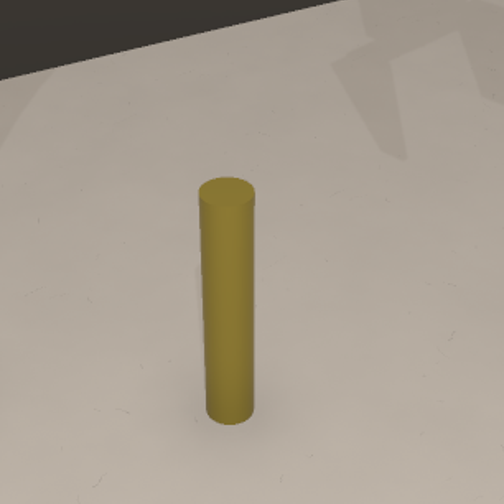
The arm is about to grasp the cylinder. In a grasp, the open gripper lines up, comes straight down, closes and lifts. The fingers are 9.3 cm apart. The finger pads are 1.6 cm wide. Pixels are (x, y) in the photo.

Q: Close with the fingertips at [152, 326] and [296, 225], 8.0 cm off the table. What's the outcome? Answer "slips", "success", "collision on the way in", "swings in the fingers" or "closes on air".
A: success
